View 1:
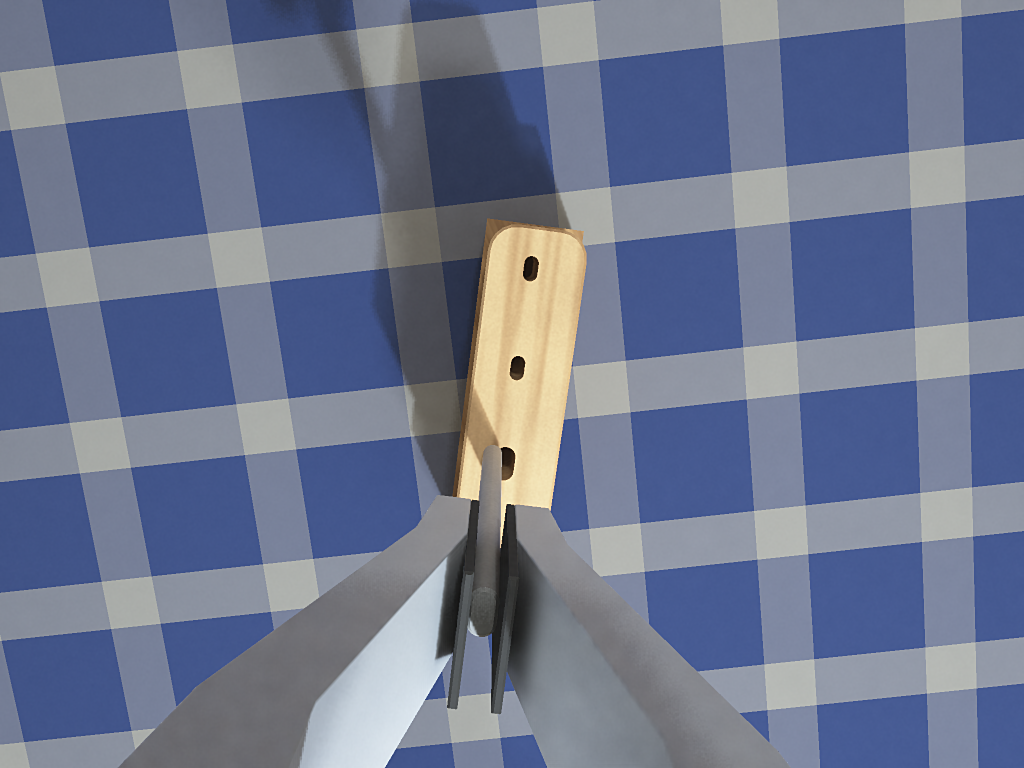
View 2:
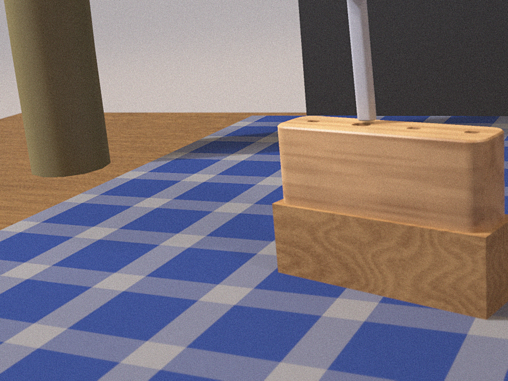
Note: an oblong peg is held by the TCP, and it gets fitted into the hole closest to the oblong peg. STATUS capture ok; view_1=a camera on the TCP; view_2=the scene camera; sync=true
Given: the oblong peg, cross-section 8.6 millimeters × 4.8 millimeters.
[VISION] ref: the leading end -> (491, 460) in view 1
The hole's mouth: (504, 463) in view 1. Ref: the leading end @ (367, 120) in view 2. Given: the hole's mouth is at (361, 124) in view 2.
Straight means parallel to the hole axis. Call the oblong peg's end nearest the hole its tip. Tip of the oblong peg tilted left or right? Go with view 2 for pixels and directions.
Right
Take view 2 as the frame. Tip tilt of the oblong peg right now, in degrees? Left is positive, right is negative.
-2°
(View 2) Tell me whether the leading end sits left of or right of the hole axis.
Right
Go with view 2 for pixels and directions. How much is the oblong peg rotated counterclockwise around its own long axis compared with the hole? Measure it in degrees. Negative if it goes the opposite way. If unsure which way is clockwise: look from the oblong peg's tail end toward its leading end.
0
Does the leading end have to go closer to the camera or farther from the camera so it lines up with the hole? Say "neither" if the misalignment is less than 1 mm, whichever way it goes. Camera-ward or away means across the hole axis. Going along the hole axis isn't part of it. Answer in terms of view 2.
Closer
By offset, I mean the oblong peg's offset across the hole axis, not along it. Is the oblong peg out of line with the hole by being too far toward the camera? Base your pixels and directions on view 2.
No
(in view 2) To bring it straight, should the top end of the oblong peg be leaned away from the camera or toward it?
Lean it 2 degrees toward the camera.
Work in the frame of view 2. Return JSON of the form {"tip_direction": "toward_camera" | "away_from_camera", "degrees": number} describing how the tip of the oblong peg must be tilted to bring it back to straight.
{"tip_direction": "away_from_camera", "degrees": 2}
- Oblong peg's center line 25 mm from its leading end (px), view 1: (489, 493)
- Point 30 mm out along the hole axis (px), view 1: (505, 499)
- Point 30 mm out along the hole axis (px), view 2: (357, 53)
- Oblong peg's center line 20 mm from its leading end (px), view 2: (363, 73)
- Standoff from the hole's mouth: 1.2 mm
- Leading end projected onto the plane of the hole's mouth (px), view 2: (367, 123)
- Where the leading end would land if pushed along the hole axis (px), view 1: (491, 459)
